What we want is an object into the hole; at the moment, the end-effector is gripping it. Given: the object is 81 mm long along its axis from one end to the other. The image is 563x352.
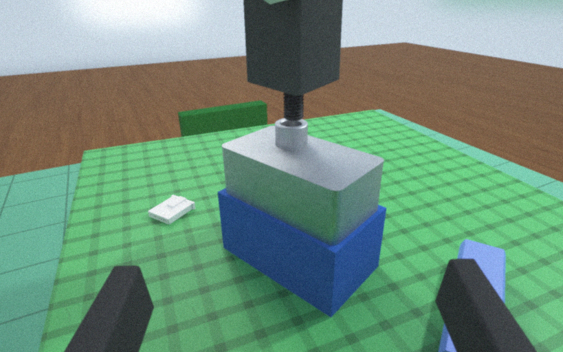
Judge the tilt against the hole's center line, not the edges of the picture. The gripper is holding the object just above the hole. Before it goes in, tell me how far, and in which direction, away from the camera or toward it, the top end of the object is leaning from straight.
5 degrees, toward the camera

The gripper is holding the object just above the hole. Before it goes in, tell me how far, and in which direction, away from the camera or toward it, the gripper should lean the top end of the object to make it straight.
5 degrees, away from the camera

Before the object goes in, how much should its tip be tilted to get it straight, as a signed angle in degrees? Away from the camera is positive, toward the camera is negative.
-5°

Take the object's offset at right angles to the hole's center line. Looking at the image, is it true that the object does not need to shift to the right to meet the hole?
Yes

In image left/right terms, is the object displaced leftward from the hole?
No
